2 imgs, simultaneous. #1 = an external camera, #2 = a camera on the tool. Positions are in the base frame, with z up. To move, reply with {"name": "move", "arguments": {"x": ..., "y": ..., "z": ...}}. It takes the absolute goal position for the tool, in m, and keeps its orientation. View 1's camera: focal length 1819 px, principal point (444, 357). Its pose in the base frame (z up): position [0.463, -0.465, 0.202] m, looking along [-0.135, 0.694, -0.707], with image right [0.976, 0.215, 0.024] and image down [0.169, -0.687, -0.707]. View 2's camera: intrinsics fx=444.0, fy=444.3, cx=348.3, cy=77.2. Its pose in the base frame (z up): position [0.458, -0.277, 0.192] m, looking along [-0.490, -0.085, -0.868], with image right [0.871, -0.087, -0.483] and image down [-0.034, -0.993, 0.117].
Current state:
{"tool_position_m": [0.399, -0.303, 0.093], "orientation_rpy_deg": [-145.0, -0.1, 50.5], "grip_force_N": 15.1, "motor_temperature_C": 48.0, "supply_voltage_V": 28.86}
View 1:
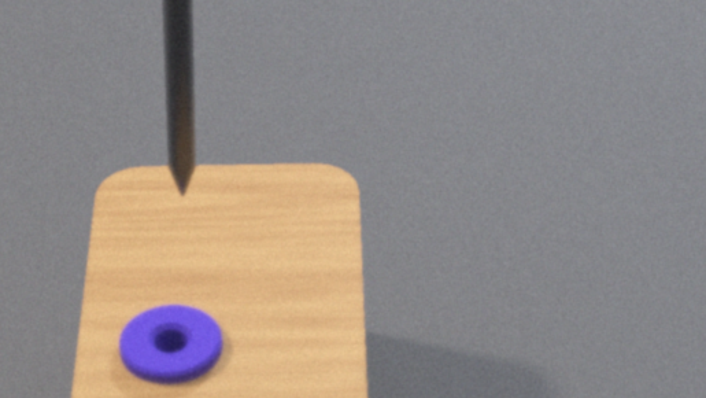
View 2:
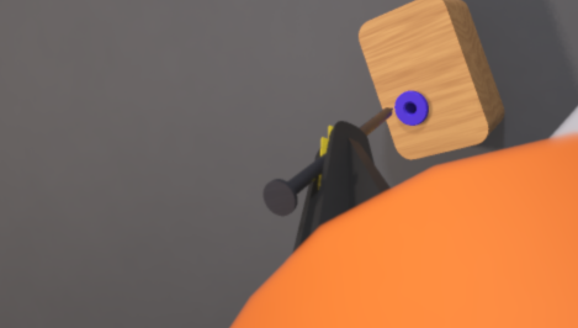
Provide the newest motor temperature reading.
48.0 C
